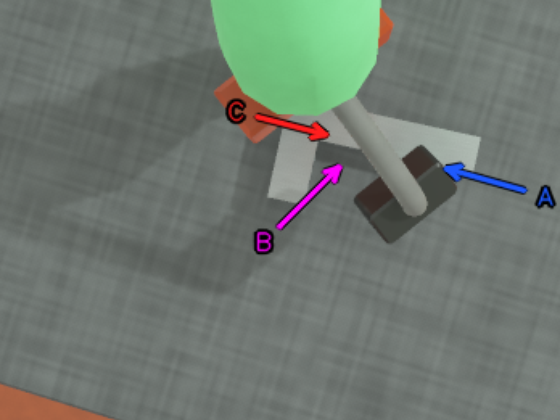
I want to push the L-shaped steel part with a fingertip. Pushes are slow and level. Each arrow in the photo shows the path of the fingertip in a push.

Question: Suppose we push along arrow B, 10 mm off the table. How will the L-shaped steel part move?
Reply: It slides along with almost no turn.
